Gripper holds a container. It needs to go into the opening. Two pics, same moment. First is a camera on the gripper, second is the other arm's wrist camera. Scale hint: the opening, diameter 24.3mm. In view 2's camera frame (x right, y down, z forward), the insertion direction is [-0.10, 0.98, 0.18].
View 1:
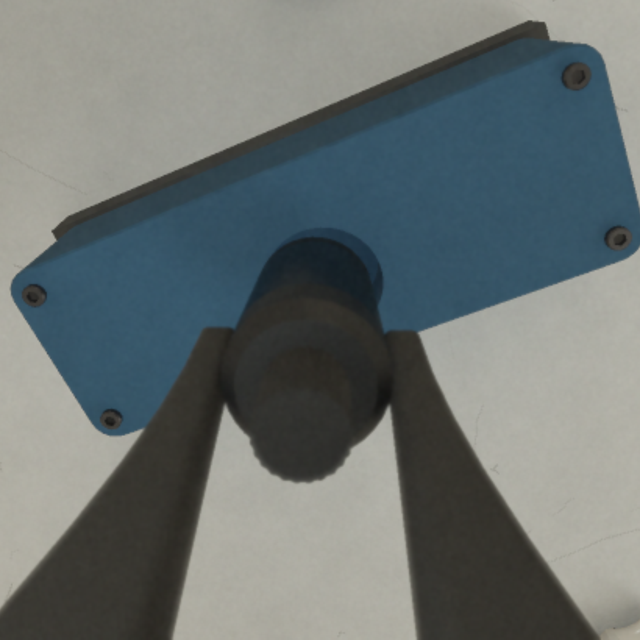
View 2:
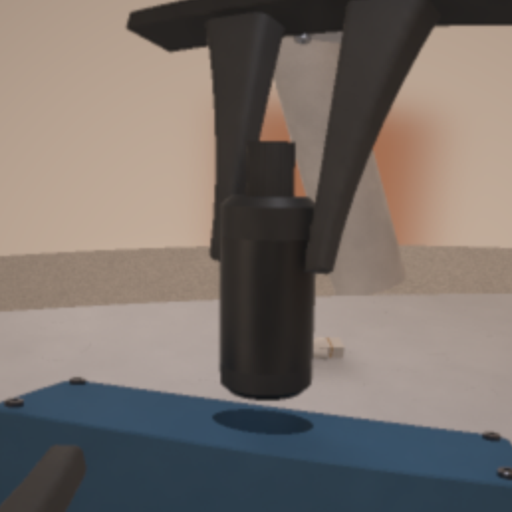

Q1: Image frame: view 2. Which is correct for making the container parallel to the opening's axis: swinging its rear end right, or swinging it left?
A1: Right
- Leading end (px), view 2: (265,388)
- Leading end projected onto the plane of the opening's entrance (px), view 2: (262,423)
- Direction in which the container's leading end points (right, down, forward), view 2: [-0.04, 0.95, 0.30]
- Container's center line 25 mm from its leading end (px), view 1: (310,334)
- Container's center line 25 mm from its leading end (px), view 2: (267,282)
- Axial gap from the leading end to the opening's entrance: 8 mm
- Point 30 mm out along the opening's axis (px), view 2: (274,295)
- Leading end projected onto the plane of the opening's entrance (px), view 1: (315,273)
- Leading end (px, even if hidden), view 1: (314,290)
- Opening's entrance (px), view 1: (323,284)
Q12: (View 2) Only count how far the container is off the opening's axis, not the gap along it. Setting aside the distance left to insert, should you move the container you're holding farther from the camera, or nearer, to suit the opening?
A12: Farther
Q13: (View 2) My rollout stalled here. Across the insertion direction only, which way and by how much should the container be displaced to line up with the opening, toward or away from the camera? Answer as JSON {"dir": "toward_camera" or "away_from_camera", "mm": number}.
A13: {"dir": "away_from_camera", "mm": 3}
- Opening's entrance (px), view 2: (263,421)
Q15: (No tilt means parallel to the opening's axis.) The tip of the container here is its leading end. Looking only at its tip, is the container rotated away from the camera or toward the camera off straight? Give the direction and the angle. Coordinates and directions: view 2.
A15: Away from the camera, 7°
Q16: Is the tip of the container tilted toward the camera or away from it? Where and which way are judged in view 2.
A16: away
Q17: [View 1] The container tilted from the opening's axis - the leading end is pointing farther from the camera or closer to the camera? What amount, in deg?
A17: 8° farther
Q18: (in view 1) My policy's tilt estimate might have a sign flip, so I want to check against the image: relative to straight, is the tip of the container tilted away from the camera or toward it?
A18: The tip is tilted away from the camera.
